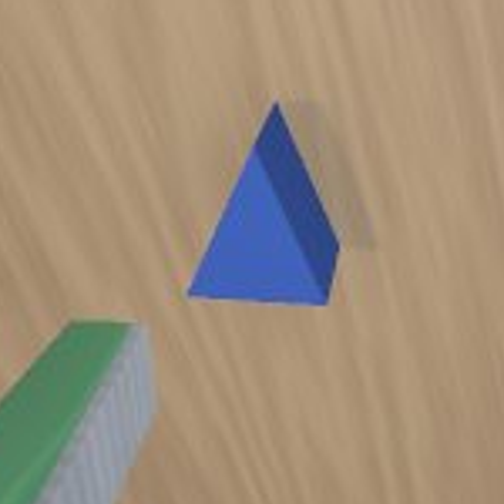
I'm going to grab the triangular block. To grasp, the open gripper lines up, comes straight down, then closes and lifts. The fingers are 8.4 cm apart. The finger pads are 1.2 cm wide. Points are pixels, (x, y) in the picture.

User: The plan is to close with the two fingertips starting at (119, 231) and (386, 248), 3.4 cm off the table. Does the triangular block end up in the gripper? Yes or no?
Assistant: Yes
